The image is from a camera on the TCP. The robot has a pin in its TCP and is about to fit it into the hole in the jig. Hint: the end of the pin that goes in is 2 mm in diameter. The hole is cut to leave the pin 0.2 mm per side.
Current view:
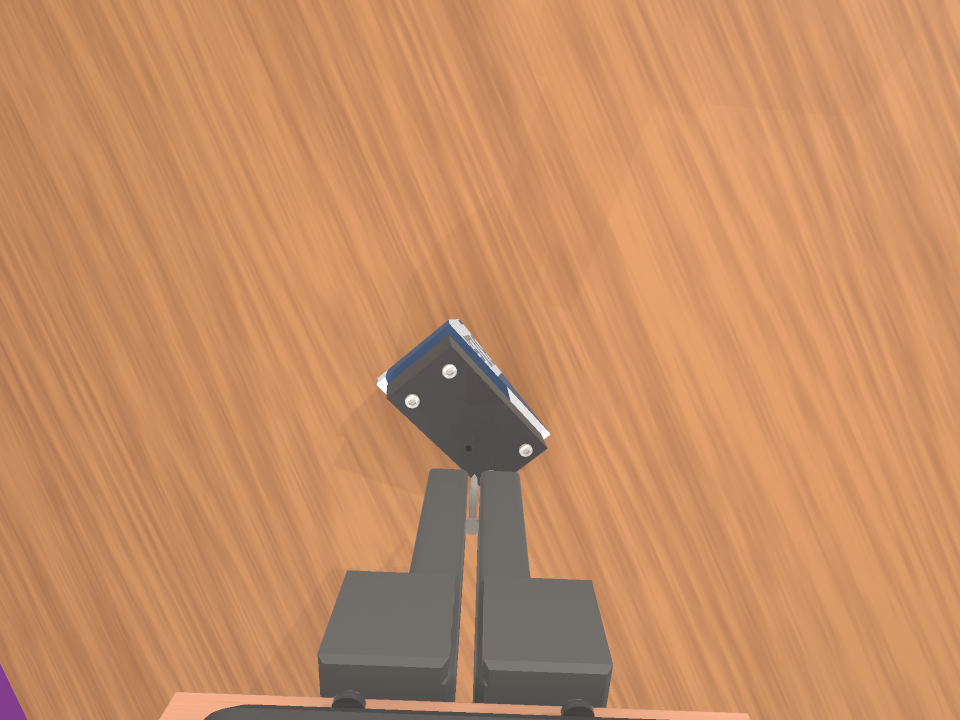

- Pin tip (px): (474,474)
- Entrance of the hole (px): (468,448)
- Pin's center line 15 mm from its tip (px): (473,502)
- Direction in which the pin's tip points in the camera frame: [0.00, -0.33, 0.94]
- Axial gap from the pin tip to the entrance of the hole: 15.4 mm
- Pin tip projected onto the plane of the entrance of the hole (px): (468,446)

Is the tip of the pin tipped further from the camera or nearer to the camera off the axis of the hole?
Further

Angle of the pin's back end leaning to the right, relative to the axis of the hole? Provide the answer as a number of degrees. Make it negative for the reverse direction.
-7

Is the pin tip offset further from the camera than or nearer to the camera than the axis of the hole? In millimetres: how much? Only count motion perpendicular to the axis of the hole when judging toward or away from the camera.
0.7 mm nearer
